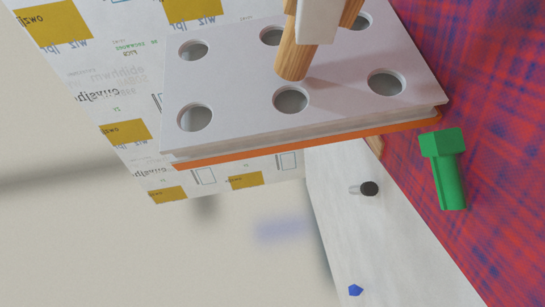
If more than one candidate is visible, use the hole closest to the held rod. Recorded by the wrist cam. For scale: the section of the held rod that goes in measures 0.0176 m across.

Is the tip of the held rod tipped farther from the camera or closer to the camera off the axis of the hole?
closer
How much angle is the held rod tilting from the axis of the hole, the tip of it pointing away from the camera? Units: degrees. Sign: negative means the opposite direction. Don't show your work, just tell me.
-7
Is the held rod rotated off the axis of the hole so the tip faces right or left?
left
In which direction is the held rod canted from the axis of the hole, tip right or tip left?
left
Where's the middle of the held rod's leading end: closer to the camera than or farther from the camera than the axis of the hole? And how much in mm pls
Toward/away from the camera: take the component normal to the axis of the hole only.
12 mm farther
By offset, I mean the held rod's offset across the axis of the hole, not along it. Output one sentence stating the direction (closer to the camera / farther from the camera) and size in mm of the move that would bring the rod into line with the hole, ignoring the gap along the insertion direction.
Move it 12 mm closer to the camera.
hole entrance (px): (290, 99)
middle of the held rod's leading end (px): (289, 71)
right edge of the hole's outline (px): (307, 98)
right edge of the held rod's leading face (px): (303, 74)
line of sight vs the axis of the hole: 39 deg
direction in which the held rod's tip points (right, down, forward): [-0.24, 0.55, 0.80]
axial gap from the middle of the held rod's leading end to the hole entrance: 8 mm
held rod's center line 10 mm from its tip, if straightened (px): (288, 56)
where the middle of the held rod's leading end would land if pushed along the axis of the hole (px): (289, 81)
